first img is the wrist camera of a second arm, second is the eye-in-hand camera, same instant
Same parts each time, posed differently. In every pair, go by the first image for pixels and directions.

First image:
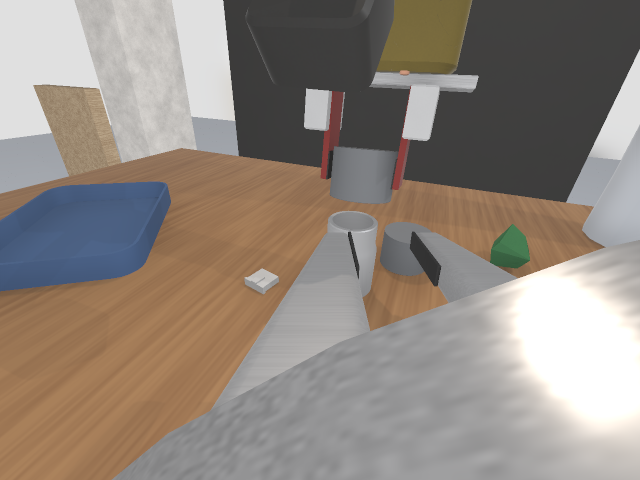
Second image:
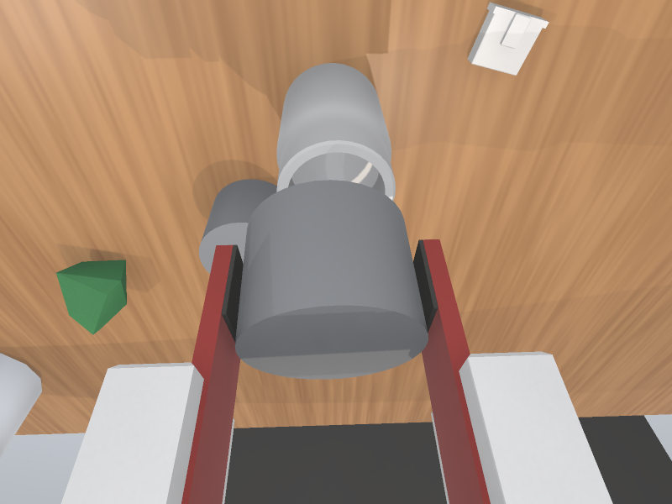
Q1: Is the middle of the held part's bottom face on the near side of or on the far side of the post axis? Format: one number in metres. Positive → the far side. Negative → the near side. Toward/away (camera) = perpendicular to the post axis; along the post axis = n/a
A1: -0.0009

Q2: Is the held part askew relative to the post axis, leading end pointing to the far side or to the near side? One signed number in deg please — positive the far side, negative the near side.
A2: -11
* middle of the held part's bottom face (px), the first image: [359, 197]
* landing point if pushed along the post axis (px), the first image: [357, 221]
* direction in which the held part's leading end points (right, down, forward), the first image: [-0.08, 0.94, 0.33]

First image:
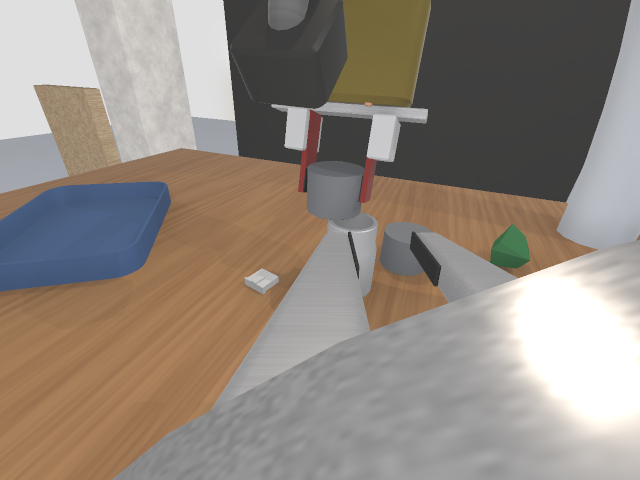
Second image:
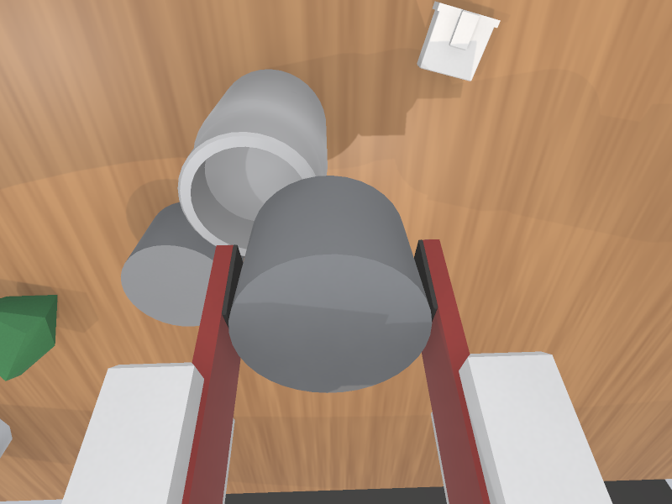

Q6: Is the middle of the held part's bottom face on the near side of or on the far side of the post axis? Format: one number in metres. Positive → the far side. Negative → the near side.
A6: 0.0175

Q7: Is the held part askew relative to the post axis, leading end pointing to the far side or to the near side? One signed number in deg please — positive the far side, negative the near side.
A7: 0
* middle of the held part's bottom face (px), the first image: [333, 208]
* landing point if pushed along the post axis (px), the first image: [333, 209]
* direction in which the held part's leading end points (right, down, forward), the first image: [-0.04, 0.87, 0.50]

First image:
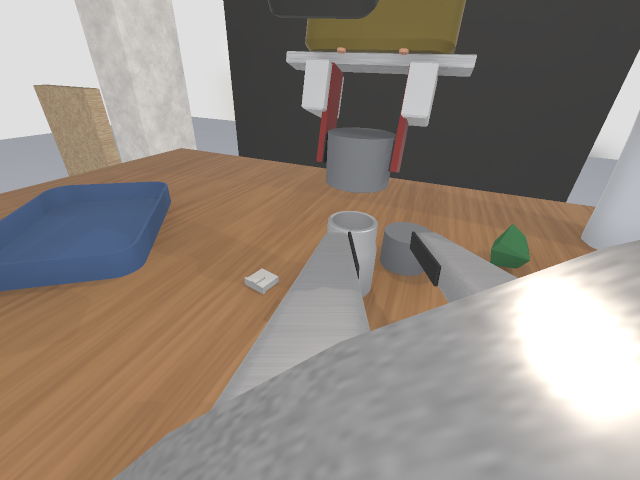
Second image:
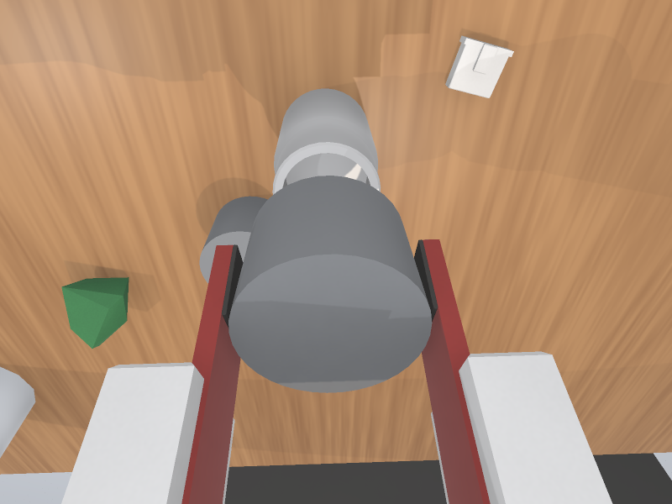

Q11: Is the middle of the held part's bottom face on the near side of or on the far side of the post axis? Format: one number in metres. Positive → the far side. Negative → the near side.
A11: 0.0000

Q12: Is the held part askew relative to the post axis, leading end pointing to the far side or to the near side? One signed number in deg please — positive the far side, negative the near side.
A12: 0
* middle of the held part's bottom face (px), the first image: [356, 182]
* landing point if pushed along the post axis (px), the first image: [352, 220]
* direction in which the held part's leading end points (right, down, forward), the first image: [-0.04, 0.87, 0.50]

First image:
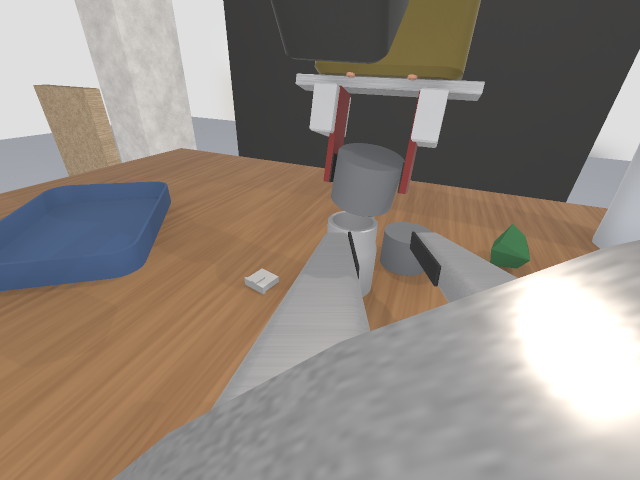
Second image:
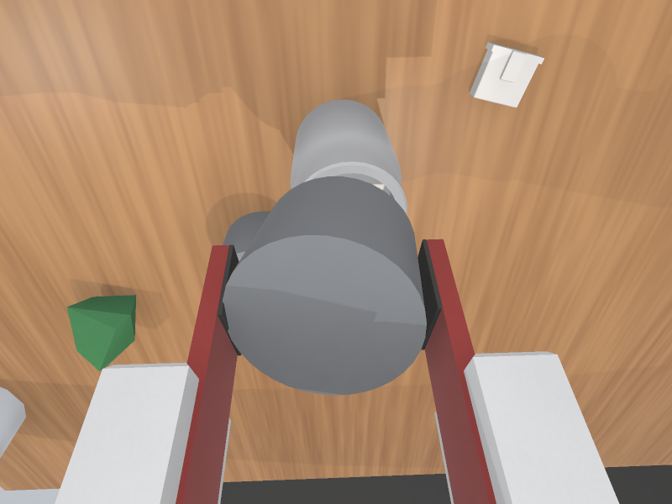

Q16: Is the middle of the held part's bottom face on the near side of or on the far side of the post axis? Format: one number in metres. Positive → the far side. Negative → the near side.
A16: -0.0010

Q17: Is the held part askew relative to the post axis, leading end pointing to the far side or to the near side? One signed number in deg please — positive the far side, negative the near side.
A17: 8
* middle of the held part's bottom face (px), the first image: [360, 199]
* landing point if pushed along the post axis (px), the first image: [358, 221]
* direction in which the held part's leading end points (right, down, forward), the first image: [-0.13, 0.77, 0.63]

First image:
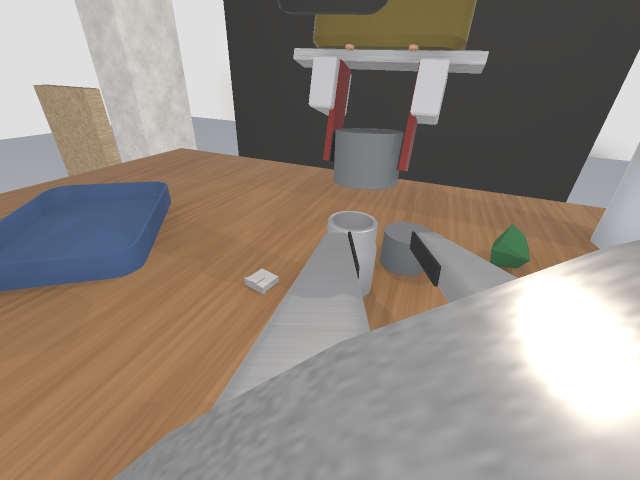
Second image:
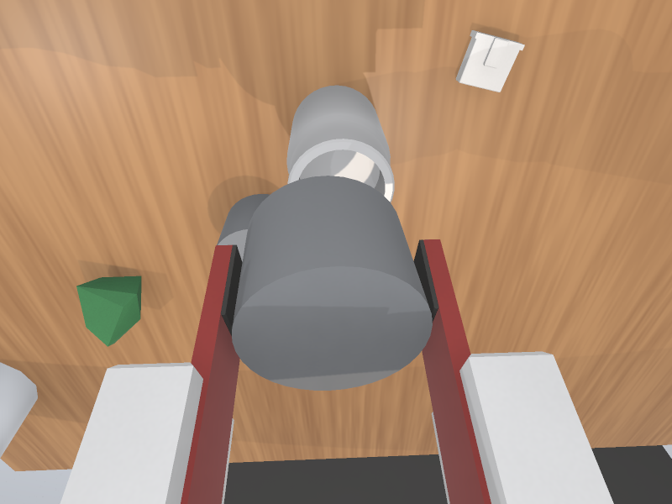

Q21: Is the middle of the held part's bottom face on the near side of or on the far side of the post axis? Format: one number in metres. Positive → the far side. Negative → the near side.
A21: -0.0019

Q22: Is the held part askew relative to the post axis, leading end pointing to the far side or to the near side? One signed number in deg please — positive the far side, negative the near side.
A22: -4
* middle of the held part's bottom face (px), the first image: [365, 181]
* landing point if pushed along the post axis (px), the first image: [360, 222]
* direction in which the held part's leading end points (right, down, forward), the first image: [-0.02, 0.90, 0.43]
